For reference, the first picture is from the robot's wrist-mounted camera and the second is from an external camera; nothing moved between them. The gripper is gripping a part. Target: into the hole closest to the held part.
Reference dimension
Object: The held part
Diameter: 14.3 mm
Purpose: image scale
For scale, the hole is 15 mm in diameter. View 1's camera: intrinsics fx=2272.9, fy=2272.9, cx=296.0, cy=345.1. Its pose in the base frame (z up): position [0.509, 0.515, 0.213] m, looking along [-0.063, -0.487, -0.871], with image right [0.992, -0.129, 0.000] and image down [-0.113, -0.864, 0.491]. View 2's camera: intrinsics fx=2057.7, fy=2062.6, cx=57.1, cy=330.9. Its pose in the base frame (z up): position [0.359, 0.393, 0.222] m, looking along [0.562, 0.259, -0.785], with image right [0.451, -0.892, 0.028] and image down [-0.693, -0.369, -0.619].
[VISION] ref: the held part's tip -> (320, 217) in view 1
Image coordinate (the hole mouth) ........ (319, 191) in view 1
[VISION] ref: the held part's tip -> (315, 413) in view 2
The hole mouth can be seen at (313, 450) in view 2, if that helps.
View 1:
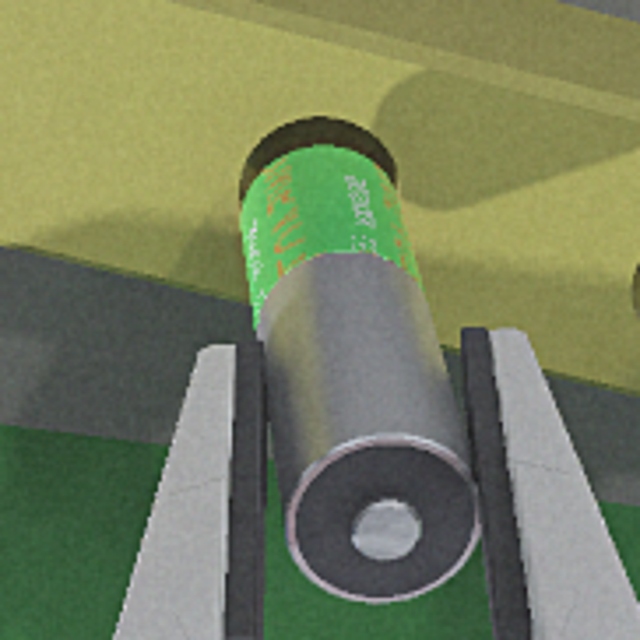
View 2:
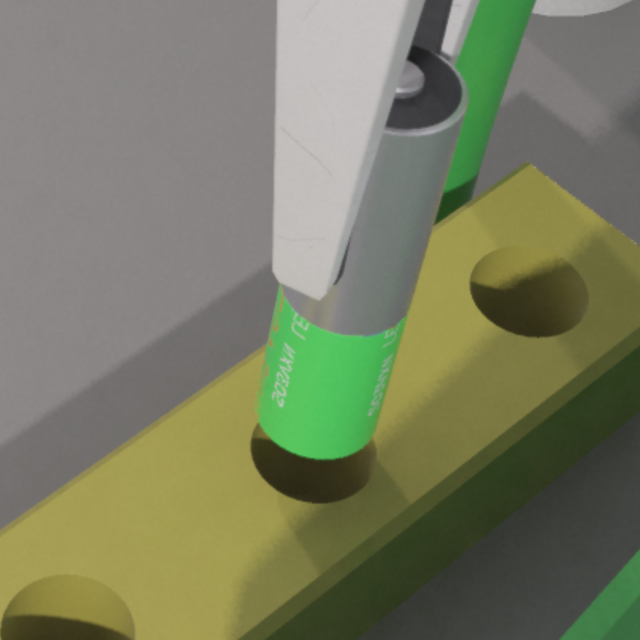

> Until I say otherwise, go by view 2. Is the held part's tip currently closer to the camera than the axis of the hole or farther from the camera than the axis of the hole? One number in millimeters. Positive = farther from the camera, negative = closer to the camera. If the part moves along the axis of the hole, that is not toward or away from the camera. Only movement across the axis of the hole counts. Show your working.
View 2: leading end at (315, 413), hole at (313, 450)
View 1: leading end at (320, 217), hole at (319, 191)
Let g be the gap along the axis, d the offset away from view 2's camera, and s the offset to the right in view 2
s ≈ -0.7 mm
In view 2 it looks 4.3 mm out along the axis: 0.59 g + 0.81 d = 4.3
In view 1 it looks 0.0 mm across the axis (right is positive): 0.95 d + 0.32 s = 0.0
Solving: g = 7.0 mm, d = 0.2 mm
So: 0.2
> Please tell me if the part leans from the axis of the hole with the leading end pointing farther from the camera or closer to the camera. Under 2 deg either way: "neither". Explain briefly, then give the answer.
Leading end at (315, 413)
30 mm back along its center line: (361, 228)
If it were straight, that would be at (351, 243)
The difference has a component of 17.3 px farther from the camera
At about 7.14 px/mm, that's 17.3 / 7.14 = 2.4 mm
Its back end leans asin(2.4 / 30) = 5° that way, so its leading end points closer to the camera
So: closer
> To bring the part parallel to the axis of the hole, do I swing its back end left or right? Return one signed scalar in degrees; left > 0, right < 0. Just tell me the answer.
1
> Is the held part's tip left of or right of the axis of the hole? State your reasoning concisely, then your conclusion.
Leading end at (315, 413), hole at (313, 450)
Gap along the axis ≈ 7.0 mm
Pushed straight in, it lands at (308, 447)
Its miss has a component of 5.9 px left
Scale that way ≈ 8.51 px/mm
Offset = 5.9 / 8.51 = 0.7 mm
So: left
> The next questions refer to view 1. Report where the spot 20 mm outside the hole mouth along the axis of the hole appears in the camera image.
(321, 292)
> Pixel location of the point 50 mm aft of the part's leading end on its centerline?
(385, 523)
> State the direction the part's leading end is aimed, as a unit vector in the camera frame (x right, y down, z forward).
[-0.08, -0.48, 0.87]
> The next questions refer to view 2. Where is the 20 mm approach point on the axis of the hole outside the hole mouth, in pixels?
(336, 346)
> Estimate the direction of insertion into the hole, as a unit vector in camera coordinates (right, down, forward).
[-0.03, 0.62, 0.79]
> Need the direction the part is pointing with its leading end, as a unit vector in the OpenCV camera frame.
[-0.07, 0.67, 0.74]
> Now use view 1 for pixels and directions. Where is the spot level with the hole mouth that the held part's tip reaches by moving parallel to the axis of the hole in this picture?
(319, 183)
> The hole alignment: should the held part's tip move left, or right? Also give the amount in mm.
0.0 mm
